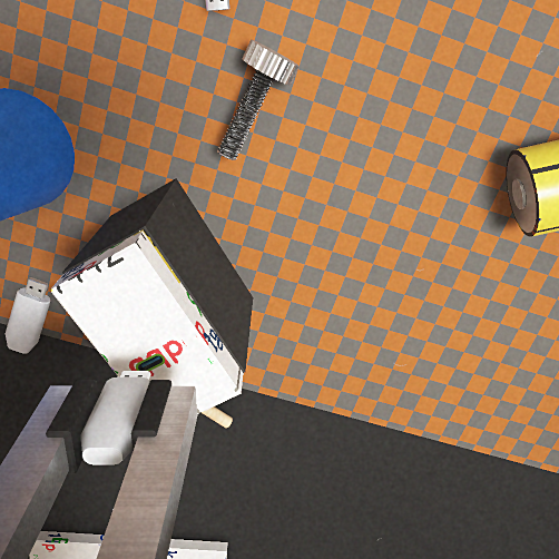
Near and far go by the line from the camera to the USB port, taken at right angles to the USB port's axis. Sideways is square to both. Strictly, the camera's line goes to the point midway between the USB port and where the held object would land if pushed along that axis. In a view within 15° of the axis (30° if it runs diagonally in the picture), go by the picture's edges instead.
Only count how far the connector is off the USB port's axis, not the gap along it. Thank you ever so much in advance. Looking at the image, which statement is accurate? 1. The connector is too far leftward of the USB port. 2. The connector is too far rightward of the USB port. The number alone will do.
1

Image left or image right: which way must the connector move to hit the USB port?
Image right

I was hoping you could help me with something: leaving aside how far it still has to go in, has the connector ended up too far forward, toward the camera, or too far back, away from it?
forward

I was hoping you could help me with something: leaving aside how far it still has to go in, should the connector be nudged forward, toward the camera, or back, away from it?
back

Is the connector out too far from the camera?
No

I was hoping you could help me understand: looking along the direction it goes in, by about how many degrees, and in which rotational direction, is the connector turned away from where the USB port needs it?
29° clockwise

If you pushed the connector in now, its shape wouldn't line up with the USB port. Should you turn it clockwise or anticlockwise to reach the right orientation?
Turn it anticlockwise.

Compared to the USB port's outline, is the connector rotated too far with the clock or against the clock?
with
